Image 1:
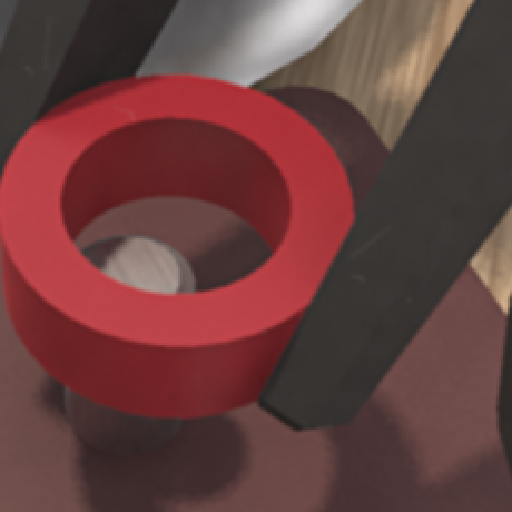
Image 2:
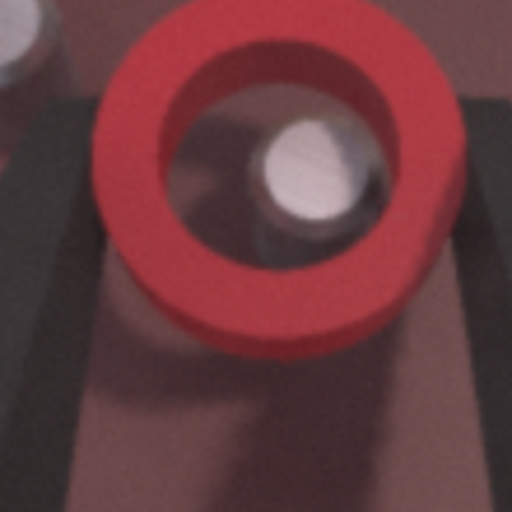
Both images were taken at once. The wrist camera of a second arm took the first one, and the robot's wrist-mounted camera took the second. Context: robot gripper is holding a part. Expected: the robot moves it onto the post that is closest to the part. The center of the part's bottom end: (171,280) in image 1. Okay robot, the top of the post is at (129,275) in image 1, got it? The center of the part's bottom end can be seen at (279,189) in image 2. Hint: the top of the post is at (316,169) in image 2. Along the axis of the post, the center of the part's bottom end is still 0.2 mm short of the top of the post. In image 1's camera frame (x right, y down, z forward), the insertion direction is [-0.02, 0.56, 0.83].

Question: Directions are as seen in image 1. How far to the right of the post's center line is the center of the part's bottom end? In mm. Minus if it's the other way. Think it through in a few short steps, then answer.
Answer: Bottom at (171,280), post at (129,275)
Gap along the axis ≈ 0.2 mm
Pushed straight on, it lands at (171,281)
Its miss has a component of 41.8 px to the right
Scale that way ≈ 8.63 px/mm
Offset = 41.8 / 8.63 = 4.8 mm
Answer: 4.8
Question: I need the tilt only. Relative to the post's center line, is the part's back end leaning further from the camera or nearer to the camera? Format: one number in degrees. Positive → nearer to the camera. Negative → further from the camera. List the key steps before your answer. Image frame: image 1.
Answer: Bottom at (171,280)
10 mm back along its center line: (174,224)
If it were straight, that would be at (174,224)
The difference has a component of 0.1 px nearer to the camera
At about 6.93 px/mm, that's 0.1 / 6.93 = 0.0 mm
Its back end leans asin(0.0 / 10) = 0° that way
Answer: 0
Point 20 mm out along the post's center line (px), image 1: (133,158)
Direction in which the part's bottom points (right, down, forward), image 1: [-0.02, 0.56, 0.83]
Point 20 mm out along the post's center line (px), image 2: (321,109)
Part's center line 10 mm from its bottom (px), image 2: (279,162)
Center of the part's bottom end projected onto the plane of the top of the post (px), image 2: (279,190)
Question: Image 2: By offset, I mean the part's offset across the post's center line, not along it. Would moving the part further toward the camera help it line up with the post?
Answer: No
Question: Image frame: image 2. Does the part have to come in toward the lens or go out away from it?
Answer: out
